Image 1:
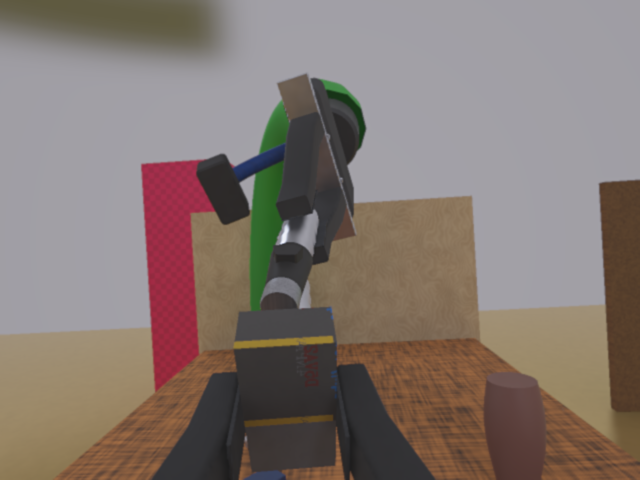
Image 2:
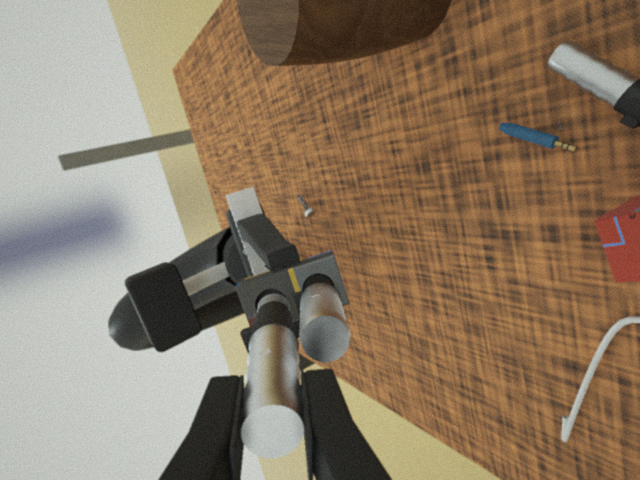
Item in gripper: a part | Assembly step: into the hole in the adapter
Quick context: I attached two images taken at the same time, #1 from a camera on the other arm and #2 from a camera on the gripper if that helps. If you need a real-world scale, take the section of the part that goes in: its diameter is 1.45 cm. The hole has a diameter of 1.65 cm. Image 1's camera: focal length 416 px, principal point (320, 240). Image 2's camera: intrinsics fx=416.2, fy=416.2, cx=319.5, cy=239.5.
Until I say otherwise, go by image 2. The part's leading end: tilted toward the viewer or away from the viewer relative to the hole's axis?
toward
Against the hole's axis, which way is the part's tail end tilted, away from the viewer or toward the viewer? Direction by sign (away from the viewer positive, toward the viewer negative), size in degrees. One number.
6
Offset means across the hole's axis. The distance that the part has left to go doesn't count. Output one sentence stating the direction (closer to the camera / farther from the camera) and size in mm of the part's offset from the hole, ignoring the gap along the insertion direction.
The part is 5.9 mm closer to the camera.
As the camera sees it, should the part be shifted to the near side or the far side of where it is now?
the far side
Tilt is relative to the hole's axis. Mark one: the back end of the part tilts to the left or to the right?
right
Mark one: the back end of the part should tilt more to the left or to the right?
left
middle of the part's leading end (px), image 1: (279, 307)
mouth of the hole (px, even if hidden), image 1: (290, 344)
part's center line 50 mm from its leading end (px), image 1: (295, 243)
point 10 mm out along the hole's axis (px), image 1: (290, 323)
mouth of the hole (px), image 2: (271, 304)
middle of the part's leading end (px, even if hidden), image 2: (273, 308)
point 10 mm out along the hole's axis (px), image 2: (269, 310)
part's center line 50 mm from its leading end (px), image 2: (273, 370)
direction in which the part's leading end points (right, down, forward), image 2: [-0.10, -0.25, 0.96]
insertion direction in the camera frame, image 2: [-0.04, -0.12, 0.99]
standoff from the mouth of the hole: 24.4 mm
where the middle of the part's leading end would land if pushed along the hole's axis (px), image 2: (277, 294)
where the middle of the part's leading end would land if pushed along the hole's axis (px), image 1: (278, 356)
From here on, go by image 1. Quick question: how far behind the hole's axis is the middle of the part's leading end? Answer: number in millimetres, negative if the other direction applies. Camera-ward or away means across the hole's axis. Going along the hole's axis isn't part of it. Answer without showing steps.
4.7
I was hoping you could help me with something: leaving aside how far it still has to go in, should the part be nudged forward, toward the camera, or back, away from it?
forward
